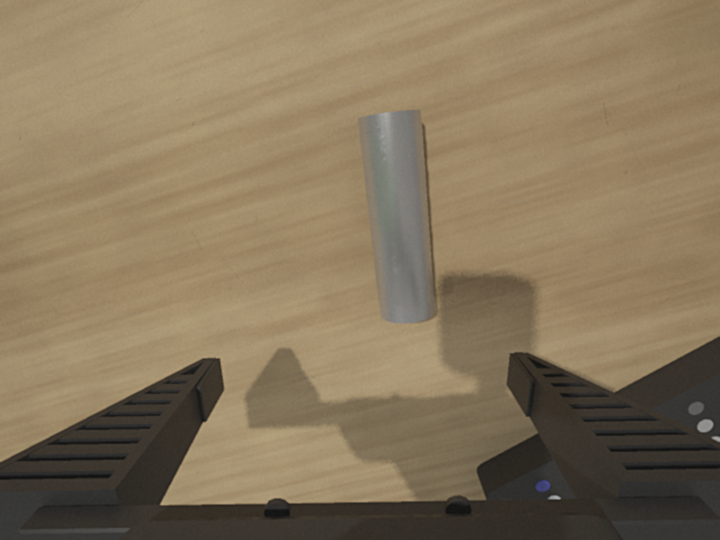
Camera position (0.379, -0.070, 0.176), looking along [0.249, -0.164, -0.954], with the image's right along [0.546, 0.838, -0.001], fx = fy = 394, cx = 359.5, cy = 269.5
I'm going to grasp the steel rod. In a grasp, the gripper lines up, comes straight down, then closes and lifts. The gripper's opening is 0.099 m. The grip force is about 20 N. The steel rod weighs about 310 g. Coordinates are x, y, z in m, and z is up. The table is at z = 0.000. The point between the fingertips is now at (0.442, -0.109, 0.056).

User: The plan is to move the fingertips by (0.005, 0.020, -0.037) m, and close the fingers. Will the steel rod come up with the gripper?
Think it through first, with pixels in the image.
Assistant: Open fingertips: (295, 312) and (524, 308)
Their height above the table: 0.019 m
Way in: clear.
The fingers overlap it by 0.006 m from their tips.
They meet a corner or a slope.
That's too steep for friction to hold.
Answer: No

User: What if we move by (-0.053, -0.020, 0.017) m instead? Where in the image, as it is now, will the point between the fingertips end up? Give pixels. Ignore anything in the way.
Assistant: (203, 298)

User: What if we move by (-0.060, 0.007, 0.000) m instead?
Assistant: (277, 217)

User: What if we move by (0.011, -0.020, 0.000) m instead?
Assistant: (336, 419)

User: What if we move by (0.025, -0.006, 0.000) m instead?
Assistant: (387, 428)
